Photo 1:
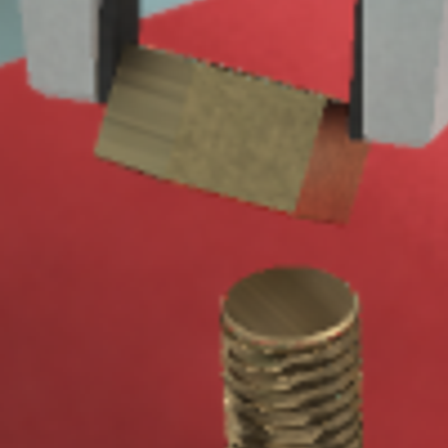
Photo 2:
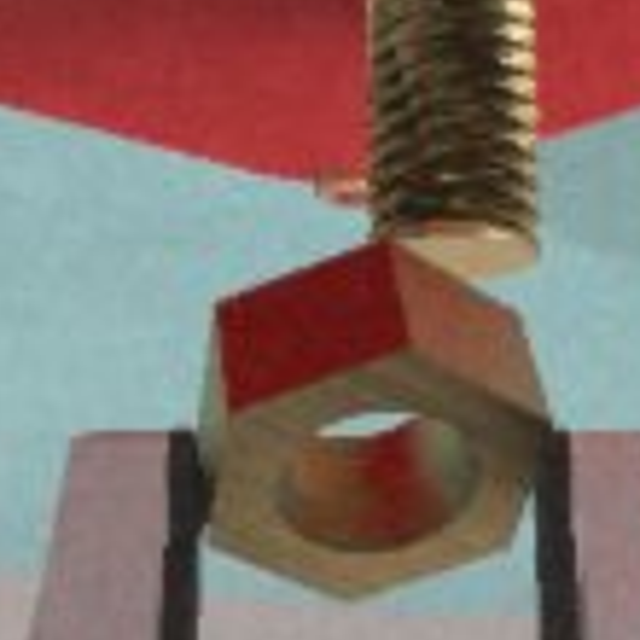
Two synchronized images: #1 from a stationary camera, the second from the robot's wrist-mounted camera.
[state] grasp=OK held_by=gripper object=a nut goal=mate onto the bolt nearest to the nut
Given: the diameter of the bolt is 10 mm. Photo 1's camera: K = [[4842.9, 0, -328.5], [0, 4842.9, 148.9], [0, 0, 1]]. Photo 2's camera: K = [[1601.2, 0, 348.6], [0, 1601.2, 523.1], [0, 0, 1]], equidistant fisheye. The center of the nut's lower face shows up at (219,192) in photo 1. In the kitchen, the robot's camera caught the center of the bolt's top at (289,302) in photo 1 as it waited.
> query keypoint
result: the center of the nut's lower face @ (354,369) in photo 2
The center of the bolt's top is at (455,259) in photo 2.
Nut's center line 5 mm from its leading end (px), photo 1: (238,124)
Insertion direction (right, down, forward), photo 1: [0.10, 0.84, 0.53]
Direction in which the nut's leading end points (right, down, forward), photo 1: [-0.26, 0.96, 0.07]
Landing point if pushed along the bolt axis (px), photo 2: (354,246)
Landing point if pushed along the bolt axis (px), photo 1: (223,272)
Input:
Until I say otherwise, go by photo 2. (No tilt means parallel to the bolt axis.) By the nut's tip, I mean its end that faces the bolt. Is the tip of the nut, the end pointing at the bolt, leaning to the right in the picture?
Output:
No
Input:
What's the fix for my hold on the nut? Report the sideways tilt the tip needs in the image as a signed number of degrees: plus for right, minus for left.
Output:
8.9°
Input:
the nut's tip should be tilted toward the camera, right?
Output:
yes
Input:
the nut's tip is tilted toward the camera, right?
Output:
no
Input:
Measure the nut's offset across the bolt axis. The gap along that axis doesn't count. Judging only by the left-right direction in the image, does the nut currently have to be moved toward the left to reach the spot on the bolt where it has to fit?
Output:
No
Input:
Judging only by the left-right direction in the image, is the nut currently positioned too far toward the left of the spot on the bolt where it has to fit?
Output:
Yes
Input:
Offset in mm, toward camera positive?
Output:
3 mm
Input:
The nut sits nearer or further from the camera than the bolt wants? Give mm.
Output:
Nearer, 3 mm.
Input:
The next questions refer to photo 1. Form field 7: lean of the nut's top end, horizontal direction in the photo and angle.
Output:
Right, 17.8°
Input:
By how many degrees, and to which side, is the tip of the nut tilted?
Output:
17.8° to the left
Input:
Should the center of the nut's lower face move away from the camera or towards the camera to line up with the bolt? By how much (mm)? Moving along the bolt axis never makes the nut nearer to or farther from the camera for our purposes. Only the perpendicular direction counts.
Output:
4 mm towards
